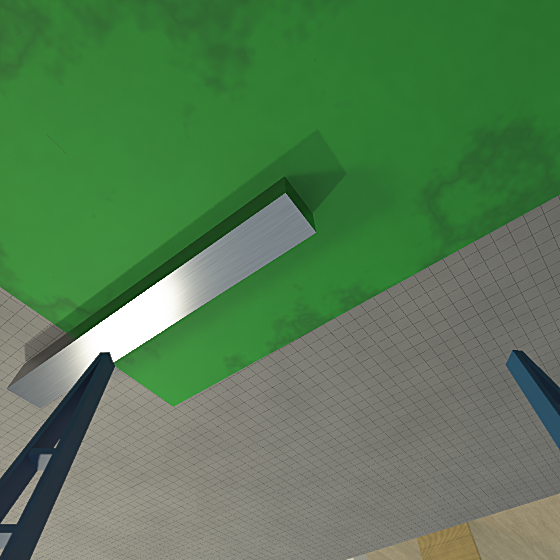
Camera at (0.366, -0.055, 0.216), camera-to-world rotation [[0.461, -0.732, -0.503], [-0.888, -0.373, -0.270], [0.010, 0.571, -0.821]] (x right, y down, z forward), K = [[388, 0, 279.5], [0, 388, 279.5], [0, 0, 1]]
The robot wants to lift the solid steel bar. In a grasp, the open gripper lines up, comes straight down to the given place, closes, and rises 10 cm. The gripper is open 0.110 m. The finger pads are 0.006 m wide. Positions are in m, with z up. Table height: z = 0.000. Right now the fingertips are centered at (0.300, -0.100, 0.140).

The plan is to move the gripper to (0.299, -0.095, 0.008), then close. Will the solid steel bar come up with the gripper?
No.

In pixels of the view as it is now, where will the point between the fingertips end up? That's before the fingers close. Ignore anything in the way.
(284, 182)
